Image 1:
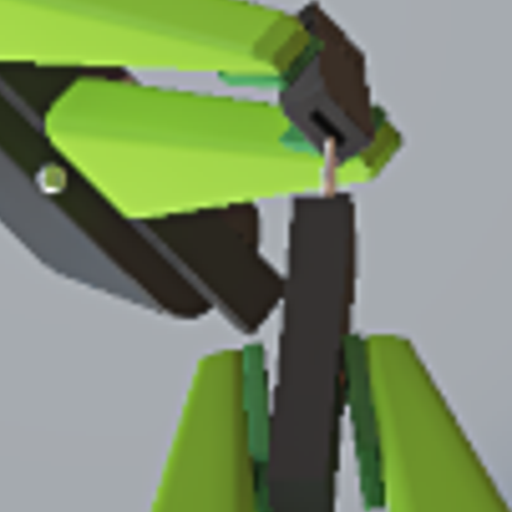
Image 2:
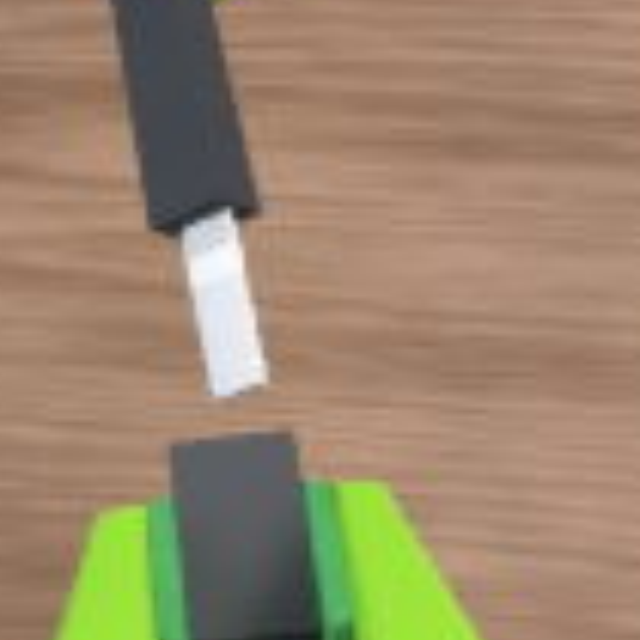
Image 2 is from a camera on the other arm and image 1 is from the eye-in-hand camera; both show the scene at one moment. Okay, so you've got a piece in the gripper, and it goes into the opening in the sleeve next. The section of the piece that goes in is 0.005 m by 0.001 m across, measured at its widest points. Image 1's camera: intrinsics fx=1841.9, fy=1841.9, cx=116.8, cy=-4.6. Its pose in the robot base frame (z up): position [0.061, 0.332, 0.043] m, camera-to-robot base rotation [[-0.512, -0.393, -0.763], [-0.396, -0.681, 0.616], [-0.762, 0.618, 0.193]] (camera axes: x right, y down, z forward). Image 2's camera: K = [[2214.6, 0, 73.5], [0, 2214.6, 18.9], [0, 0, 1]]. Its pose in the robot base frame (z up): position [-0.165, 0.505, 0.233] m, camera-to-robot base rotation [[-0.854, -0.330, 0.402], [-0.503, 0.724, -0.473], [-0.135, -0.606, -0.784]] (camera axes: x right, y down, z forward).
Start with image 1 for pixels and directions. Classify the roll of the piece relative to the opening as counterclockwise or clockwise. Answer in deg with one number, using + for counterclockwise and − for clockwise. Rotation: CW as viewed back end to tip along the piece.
-34
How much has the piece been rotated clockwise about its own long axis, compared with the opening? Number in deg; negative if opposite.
34
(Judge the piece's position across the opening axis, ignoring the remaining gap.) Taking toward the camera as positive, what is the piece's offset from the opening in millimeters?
-1 mm
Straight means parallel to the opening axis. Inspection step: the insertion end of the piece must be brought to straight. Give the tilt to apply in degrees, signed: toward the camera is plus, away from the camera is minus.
2°
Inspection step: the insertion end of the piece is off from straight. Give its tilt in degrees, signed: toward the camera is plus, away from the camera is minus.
-2°
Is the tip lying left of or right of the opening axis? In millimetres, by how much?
0 mm
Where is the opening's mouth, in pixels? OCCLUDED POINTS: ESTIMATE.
(328, 128)
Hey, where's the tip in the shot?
(331, 157)
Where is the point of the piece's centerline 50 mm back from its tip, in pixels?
(306, 431)
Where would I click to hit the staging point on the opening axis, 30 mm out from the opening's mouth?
(341, 275)
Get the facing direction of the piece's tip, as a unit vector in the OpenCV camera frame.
[0.15, -0.40, 0.90]
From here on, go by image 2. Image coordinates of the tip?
(240, 392)
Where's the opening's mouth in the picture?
(232, 447)
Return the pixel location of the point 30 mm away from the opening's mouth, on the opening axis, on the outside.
(189, 111)
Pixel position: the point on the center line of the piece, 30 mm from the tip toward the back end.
(172, 57)
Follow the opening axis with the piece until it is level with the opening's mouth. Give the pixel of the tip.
(247, 442)
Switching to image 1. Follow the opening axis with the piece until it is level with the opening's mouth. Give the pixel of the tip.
(330, 138)
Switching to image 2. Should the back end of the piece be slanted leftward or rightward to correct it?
It should be slanted rightward.
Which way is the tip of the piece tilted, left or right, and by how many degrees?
Right, 4 degrees
